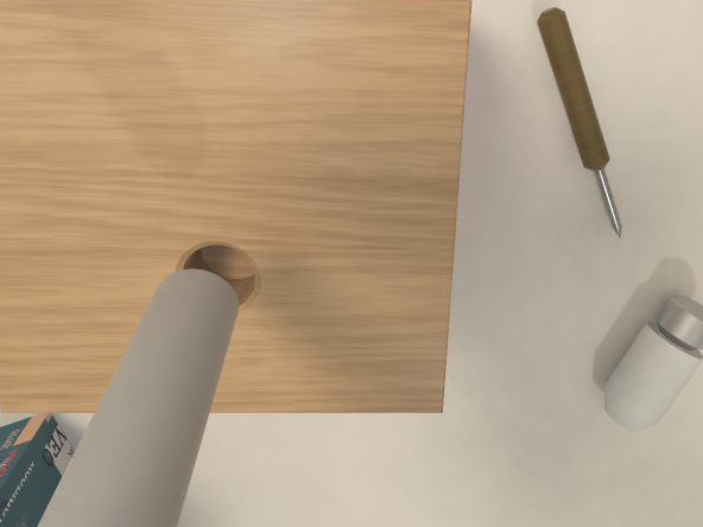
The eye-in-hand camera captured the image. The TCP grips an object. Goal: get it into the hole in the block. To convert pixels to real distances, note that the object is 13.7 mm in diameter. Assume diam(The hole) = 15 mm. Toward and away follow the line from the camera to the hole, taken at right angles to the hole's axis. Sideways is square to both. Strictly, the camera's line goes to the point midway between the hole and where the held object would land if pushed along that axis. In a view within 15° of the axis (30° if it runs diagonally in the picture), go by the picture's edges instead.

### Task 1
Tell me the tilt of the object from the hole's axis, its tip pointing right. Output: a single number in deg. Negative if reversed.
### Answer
-4

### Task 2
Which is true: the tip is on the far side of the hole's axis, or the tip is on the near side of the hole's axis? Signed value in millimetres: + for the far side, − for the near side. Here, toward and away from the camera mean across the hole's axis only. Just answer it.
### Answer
-8.2

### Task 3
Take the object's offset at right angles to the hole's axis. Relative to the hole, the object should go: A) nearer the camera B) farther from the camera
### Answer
B

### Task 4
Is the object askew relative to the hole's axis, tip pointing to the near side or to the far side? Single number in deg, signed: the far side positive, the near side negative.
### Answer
-7
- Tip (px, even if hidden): (198, 299)
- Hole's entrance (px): (217, 280)
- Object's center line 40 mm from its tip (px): (120, 499)
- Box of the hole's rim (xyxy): [180, 247, 254, 312]
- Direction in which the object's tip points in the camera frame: [-0.07, -0.45, 0.89]
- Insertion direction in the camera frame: [-0.07, -0.32, 0.94]
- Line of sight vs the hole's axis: 28°
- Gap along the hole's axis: 24.6 mm
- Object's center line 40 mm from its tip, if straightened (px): (109, 461)
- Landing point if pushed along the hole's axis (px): (228, 245)
